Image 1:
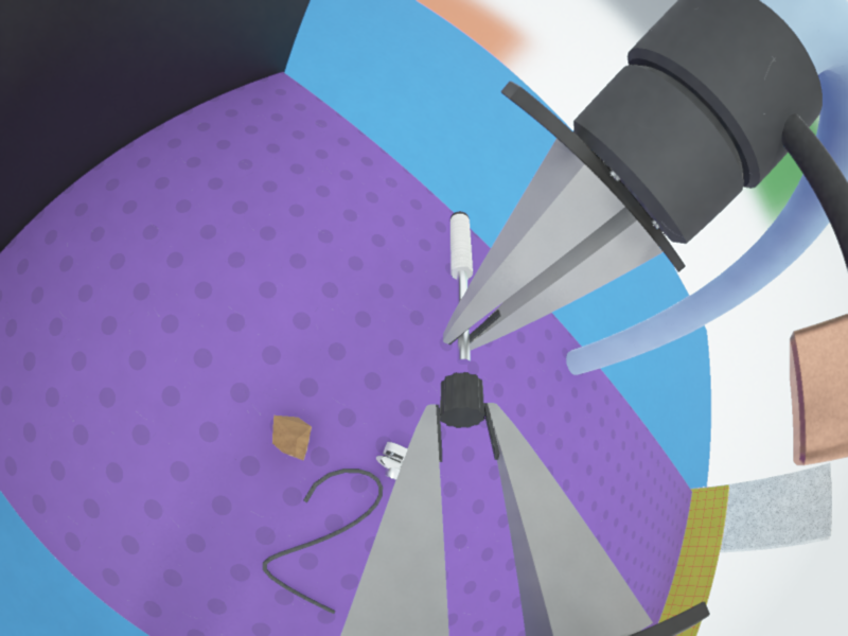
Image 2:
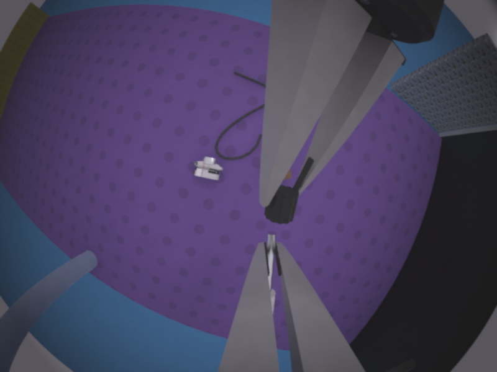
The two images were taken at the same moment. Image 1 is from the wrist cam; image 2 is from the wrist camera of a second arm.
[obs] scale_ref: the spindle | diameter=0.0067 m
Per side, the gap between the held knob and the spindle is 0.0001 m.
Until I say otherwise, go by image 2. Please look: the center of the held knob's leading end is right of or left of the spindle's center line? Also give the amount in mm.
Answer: right, 5 mm

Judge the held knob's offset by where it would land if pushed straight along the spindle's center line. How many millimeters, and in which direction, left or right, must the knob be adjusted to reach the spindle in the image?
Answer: 5 mm, left

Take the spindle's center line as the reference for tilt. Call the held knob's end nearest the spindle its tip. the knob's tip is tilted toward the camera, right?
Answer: no

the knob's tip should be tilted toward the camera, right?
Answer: yes

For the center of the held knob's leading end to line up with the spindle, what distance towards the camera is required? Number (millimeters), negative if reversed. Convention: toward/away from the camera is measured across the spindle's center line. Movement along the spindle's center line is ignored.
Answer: -3

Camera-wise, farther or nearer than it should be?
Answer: Nearer

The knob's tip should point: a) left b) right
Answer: b
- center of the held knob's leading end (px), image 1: [461, 384]
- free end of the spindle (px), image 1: [463, 361]
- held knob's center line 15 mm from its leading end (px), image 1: [462, 410]
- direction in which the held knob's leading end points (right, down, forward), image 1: [0.05, -0.70, 0.71]
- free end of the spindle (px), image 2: [271, 232]
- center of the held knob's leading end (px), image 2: [279, 215]
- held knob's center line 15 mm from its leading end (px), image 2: [282, 197]
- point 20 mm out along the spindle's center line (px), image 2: [273, 208]
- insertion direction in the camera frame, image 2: [0.00, 0.97, 0.26]
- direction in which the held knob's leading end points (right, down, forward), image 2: [-0.09, 0.92, 0.39]
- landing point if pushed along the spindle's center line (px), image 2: [277, 234]
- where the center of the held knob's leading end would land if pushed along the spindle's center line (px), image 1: [461, 357]

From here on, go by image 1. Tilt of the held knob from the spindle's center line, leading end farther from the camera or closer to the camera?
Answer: farther

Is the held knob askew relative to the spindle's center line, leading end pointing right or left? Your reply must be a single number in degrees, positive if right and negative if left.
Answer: -1
